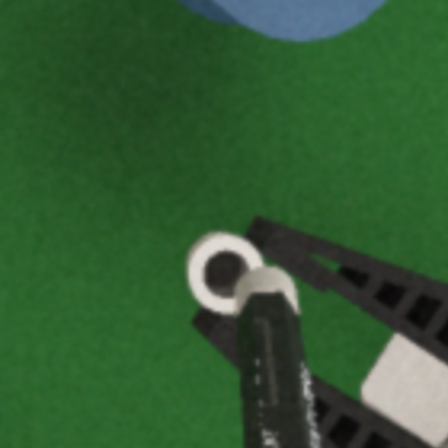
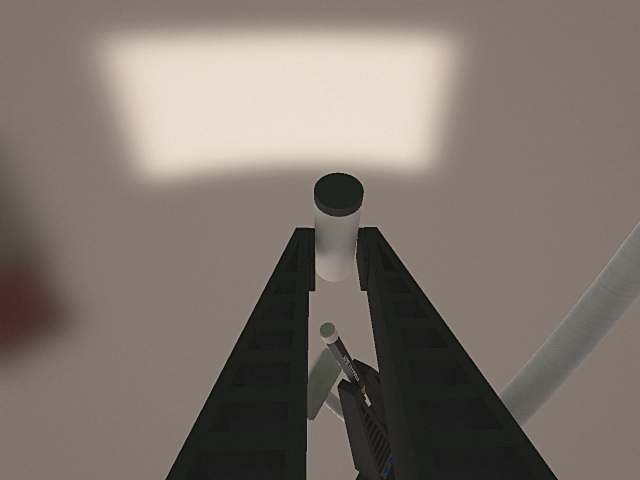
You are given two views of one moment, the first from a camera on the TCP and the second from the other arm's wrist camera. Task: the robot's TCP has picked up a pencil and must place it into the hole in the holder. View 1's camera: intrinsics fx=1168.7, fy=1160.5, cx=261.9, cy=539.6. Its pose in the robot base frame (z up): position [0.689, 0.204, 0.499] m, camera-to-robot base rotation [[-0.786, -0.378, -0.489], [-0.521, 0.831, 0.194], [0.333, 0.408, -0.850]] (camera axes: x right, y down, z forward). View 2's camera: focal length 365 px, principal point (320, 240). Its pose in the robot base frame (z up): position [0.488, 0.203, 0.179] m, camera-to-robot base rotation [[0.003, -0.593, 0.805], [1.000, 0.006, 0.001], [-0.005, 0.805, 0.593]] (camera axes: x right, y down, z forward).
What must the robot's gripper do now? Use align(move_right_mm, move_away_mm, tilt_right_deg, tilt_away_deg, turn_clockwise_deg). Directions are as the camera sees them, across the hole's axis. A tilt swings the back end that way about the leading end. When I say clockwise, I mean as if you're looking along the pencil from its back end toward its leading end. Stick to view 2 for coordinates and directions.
align(1.9, 2.6, -20, 9, 0)
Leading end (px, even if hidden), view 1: (264, 291)
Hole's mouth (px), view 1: (226, 274)
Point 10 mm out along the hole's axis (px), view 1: (228, 277)
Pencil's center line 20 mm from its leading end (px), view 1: (271, 354)
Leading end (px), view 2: (326, 328)
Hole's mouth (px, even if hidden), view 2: (333, 265)
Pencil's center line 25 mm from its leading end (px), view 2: (339, 351)
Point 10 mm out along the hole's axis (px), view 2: (333, 277)
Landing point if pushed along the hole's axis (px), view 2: (328, 270)
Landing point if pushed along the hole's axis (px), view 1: (242, 272)
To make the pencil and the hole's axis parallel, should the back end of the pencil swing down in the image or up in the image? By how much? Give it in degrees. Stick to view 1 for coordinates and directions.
22° up
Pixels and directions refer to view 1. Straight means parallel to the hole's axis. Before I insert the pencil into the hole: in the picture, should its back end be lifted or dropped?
Lifted
